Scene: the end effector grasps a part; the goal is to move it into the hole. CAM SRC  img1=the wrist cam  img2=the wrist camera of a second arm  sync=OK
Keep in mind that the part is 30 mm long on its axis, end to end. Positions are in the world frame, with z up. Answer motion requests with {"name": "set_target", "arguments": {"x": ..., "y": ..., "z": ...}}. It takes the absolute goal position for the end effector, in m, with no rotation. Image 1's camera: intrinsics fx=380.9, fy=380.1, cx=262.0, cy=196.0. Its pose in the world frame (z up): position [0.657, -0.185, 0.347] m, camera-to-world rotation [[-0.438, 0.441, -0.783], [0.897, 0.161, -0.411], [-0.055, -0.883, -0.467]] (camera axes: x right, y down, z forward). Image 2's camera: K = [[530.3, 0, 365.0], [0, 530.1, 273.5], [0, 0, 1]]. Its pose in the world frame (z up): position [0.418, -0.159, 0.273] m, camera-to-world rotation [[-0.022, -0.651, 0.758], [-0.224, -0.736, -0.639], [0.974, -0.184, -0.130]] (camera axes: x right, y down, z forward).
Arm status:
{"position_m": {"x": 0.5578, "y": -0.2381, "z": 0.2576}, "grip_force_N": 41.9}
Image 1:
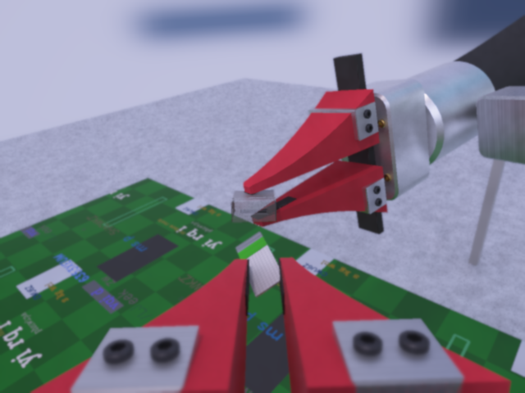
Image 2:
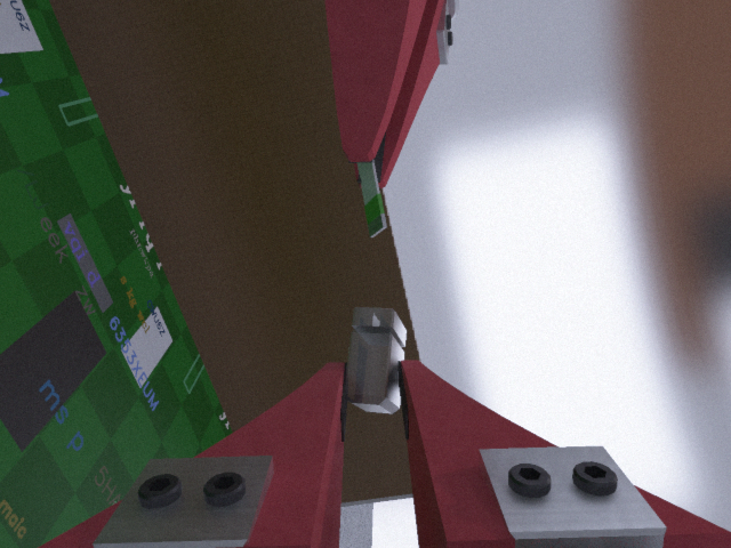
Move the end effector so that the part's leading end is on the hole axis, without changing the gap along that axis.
{"name": "set_target", "arguments": {"x": 0.5559, "y": -0.2366, "z": 0.2617}}
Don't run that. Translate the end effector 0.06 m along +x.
{"name": "set_target", "arguments": {"x": 0.6178, "y": -0.2381, "z": 0.2576}}
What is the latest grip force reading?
41.9 N
